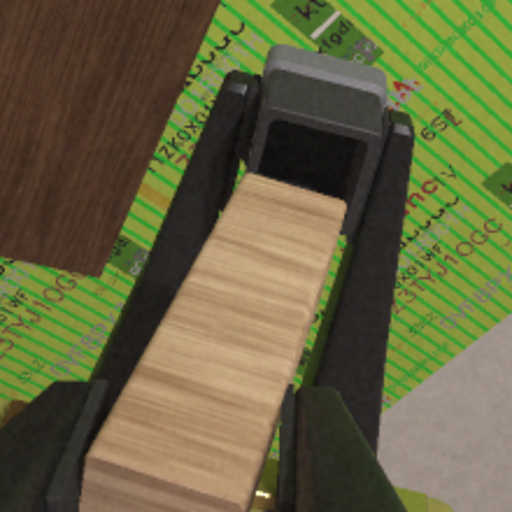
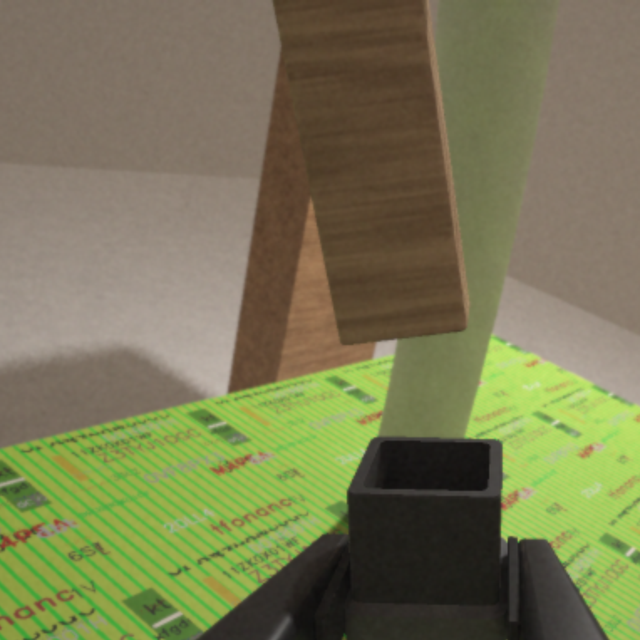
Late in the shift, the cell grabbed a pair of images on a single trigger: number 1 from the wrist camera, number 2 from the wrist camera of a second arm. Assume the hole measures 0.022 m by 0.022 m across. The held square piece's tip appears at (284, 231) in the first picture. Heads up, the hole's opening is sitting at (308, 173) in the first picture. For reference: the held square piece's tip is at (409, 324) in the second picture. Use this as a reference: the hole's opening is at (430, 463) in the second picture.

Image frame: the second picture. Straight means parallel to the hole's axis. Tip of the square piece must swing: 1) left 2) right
1
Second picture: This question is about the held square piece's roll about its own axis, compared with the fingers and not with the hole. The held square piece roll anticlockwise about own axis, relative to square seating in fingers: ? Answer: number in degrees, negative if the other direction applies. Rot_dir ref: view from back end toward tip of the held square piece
-11
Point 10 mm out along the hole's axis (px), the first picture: (306, 195)
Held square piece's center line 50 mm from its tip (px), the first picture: (217, 385)
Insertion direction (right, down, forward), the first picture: [0.07, -0.50, 0.87]
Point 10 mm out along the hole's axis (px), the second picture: (430, 413)
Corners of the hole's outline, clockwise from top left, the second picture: (381, 440), (490, 442), (488, 491), (361, 488)
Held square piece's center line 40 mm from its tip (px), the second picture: (369, 77)
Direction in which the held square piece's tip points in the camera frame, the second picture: [0.12, 0.94, 0.33]
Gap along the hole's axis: 27 mm
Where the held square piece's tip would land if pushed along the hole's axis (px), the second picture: (412, 462)
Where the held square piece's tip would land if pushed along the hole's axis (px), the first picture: (293, 169)
